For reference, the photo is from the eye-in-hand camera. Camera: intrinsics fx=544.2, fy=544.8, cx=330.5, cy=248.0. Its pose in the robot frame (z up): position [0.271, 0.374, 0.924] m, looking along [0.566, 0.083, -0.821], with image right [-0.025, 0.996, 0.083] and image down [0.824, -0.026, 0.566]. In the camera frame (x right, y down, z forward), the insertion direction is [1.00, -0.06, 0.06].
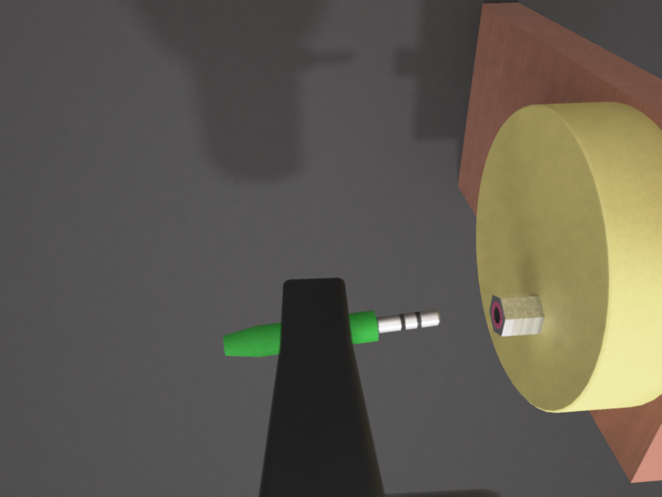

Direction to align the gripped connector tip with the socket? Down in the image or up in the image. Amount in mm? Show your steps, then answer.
Tip at (438, 317), socket at (496, 315)
Gap along the axis ≈ 14.1 mm
Pushed straight in, it lands at (501, 313)
Its miss has a component of 1.8 px up in the image
Scale that way ≈ 4.55 px/mm
Offset = 1.8 / 4.55 = 0.4 mm
So: down, 0.4 mm

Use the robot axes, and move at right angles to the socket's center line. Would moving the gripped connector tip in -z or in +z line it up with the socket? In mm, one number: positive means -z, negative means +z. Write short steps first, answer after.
Move down in the image ≈ 0.4 mm, along [0.73, 0.03, 0.68]
Move away from the camera ≈ 2.9 mm, along [0.68, 0.02, -0.73]
z: 0.4 × 0.68 + 2.9 × -0.73 = -1.8 mm
So: 1.8

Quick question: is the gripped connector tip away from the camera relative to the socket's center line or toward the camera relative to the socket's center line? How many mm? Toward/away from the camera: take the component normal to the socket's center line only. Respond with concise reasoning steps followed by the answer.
Tip at (438, 317), socket at (496, 315)
Gap along the axis ≈ 14.1 mm
Pushed straight in, it lands at (501, 313)
Its miss has a component of 4.7 px toward the camera
Scale that way ≈ 1.62 px/mm
Offset = 4.7 / 1.62 = 2.9 mm
So: toward, 2.9 mm

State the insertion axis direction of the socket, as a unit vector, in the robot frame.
[-0.04, 1.00, 0.00]

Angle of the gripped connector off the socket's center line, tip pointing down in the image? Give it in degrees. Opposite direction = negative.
-4

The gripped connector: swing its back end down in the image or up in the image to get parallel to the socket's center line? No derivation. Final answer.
up

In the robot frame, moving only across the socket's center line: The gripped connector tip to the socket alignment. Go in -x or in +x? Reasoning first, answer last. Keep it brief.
Move down in the image ≈ 0.4 mm, along [0.73, 0.03, 0.68]
Move away from the camera ≈ 2.9 mm, along [0.68, 0.02, -0.73]
x: 0.4 × 0.73 + 2.9 × 0.68 = 2.3 mm
So: +x
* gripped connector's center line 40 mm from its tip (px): (255, 341)
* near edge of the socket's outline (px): (500, 315)
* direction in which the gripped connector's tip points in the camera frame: [0.99, -0.12, 0.07]
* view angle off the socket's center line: 70°
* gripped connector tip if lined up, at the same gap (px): (435, 319)
